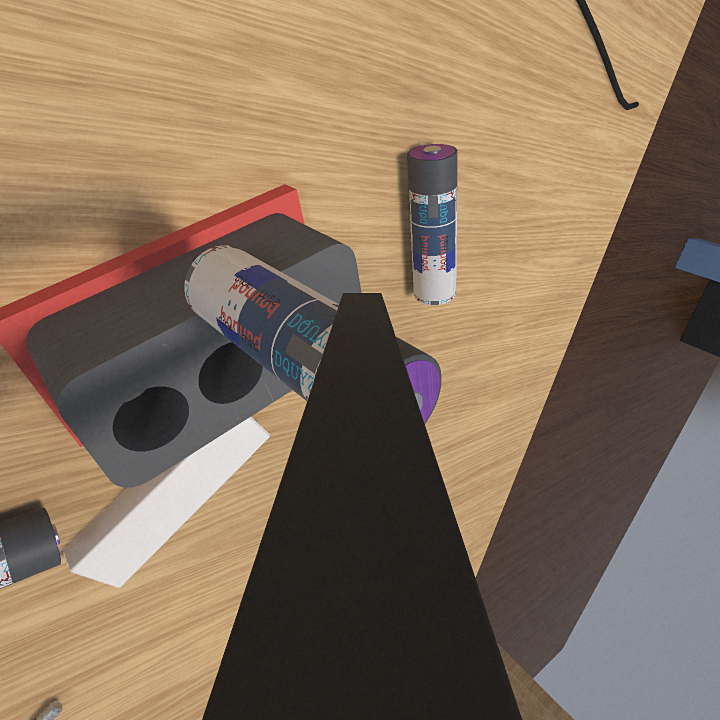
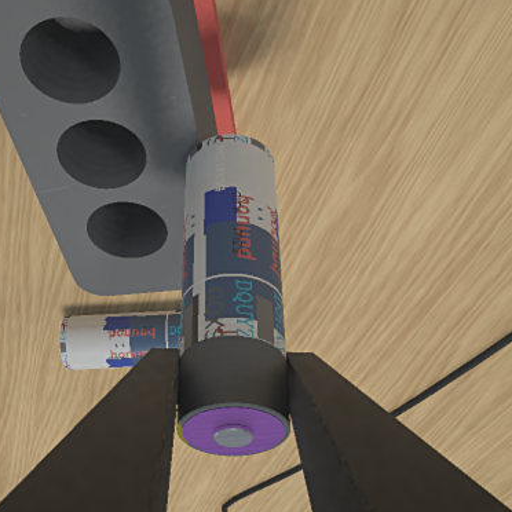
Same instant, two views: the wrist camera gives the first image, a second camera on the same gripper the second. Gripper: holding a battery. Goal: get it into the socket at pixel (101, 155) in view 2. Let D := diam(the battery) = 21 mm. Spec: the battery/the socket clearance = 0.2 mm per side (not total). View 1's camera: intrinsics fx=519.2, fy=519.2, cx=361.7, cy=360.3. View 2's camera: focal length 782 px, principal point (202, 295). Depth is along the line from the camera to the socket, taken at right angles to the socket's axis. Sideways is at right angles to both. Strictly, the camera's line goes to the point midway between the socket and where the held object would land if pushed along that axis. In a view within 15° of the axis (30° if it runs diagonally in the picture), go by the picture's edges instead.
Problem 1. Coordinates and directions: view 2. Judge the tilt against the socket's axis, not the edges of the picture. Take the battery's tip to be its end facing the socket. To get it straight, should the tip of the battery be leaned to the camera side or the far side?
Lean it 2° to the far side.
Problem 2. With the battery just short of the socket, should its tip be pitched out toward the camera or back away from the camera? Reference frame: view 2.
Back away from the camera
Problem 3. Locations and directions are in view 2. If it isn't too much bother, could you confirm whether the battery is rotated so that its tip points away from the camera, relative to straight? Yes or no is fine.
No
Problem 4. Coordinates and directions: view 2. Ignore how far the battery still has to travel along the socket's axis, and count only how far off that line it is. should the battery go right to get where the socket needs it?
no
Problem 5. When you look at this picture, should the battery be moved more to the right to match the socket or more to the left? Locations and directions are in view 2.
left
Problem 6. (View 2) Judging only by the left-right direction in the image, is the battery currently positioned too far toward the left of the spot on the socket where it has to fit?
No
